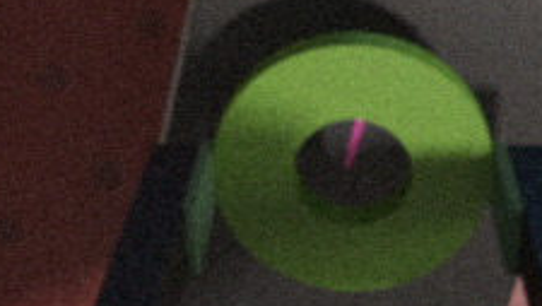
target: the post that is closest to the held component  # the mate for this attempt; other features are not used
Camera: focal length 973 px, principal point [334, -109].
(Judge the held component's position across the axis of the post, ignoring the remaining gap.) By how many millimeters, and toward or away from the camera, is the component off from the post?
3.7 mm away from the camera.

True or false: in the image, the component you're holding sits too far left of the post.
True
